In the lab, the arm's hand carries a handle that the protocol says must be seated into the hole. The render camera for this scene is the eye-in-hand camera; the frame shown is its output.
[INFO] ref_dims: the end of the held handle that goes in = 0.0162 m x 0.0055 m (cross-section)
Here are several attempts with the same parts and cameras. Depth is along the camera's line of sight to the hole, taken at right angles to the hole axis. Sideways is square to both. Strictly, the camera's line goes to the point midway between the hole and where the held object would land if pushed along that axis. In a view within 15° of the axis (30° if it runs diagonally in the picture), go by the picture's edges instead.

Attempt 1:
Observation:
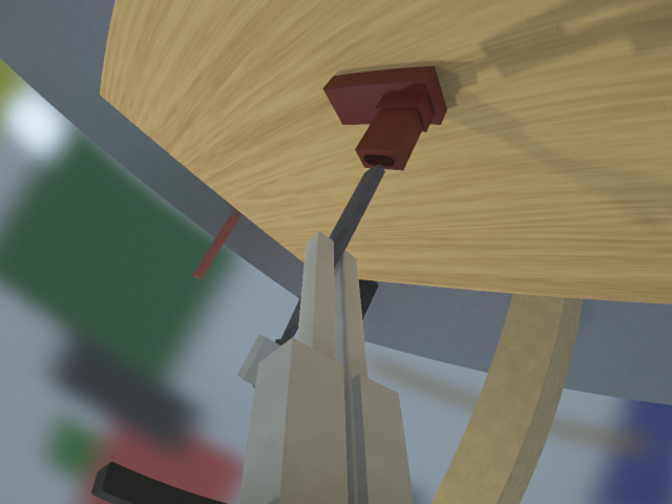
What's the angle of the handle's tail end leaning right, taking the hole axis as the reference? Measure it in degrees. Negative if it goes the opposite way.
0
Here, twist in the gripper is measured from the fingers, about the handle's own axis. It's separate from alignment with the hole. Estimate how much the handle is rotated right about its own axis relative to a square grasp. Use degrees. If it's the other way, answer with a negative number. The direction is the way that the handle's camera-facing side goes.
0
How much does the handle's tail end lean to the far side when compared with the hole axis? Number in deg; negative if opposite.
0
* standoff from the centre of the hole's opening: 3.1 mm

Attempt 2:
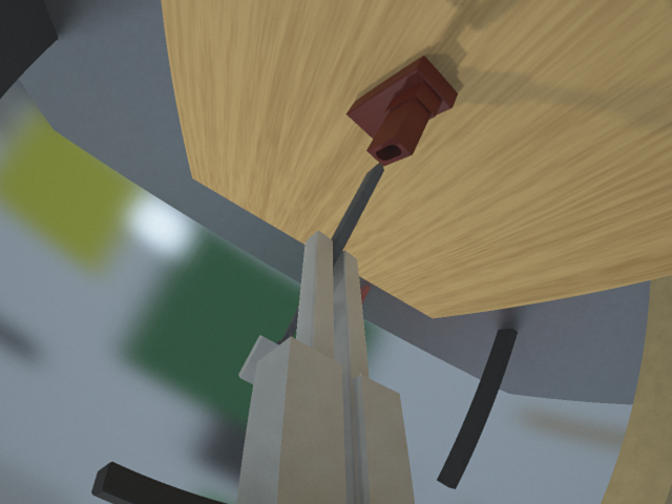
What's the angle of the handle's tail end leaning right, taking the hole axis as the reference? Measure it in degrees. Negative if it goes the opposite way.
0
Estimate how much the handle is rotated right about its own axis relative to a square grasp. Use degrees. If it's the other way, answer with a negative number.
-12
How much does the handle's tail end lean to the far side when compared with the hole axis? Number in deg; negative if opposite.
0
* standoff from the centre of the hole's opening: 12.0 mm

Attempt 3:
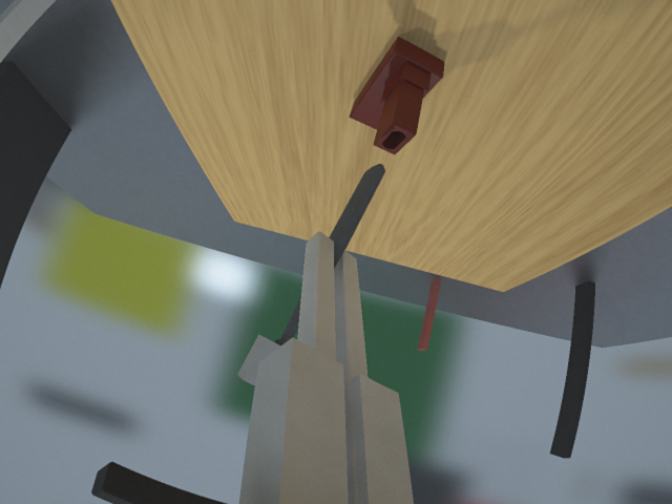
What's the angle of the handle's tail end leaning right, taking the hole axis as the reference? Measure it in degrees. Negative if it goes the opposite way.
-11
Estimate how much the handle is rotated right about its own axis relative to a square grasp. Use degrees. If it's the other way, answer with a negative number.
0
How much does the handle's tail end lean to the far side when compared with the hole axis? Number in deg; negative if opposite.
-4
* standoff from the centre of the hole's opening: 17.9 mm

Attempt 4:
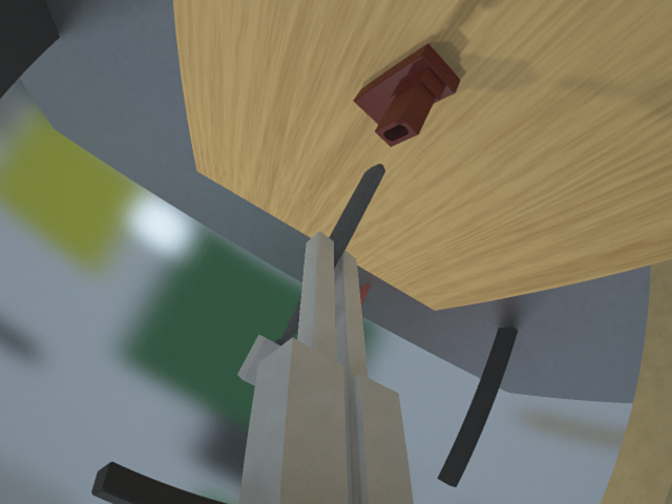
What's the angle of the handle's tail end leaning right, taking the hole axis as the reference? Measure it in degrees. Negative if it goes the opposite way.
0
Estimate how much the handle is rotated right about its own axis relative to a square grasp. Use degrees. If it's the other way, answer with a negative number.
0
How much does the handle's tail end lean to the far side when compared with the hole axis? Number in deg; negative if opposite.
0
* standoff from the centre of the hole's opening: 28.8 mm

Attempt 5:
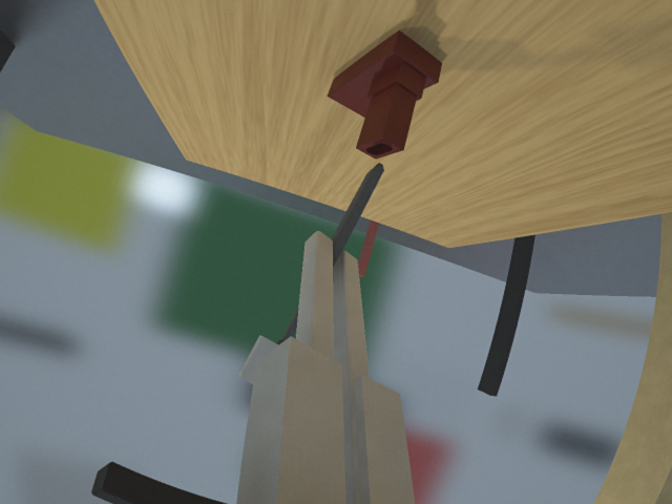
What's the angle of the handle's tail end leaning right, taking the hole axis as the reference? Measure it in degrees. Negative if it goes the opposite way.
-10
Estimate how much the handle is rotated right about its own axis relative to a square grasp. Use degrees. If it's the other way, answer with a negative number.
-13
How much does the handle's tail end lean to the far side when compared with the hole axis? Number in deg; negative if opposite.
-13
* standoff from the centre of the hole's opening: 8.5 mm

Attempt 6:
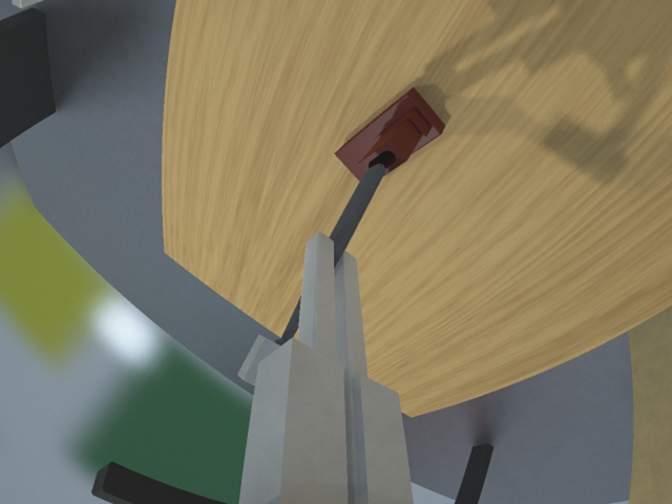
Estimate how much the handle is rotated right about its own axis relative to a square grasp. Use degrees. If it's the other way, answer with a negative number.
0
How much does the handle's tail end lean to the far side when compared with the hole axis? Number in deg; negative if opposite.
20
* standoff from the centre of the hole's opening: 2.8 mm
